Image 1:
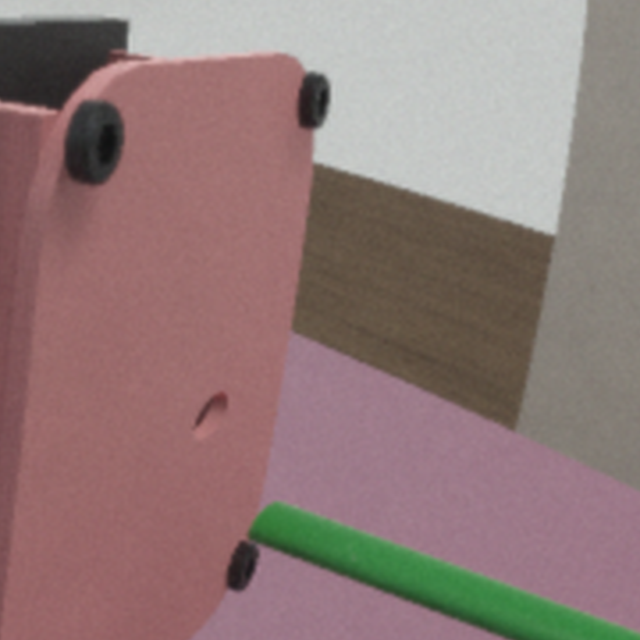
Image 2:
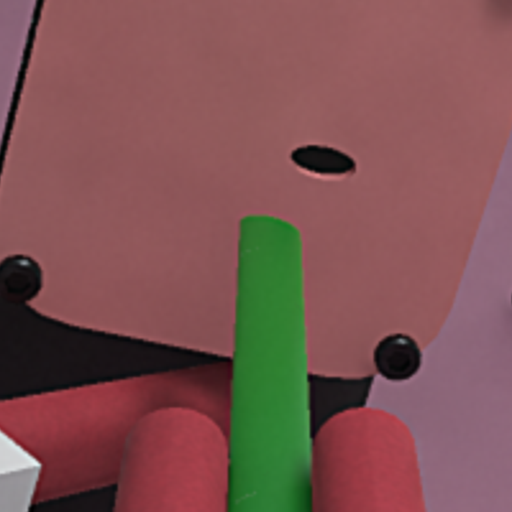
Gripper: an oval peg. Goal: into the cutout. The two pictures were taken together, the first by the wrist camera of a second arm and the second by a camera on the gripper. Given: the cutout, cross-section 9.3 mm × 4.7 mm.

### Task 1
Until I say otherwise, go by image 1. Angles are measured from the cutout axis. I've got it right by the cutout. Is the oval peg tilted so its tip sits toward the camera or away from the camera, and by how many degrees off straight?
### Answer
Tip away from the camera, 5°
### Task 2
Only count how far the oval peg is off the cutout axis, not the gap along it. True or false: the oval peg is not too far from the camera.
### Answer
True
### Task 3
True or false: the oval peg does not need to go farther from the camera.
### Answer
False
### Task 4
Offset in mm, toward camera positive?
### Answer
3 mm
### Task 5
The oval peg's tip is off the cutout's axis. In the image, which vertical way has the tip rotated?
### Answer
Up
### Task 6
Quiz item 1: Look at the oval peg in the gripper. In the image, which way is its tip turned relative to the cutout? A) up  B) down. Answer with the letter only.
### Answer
A
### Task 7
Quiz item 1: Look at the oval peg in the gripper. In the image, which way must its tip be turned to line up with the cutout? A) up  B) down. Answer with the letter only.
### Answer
B
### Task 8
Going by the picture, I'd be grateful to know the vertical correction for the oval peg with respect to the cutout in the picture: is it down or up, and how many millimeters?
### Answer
Up, 9 mm
